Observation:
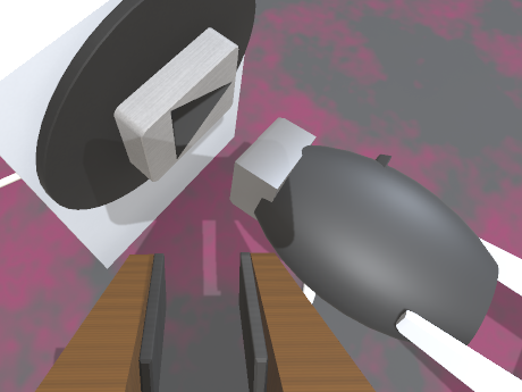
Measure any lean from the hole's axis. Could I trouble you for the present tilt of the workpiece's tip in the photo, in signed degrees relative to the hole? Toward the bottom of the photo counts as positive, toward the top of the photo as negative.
+6°
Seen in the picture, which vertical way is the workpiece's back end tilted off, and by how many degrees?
Up, 6°
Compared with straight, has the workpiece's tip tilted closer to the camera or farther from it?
Closer to the camera.
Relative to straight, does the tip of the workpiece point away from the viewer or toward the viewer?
toward
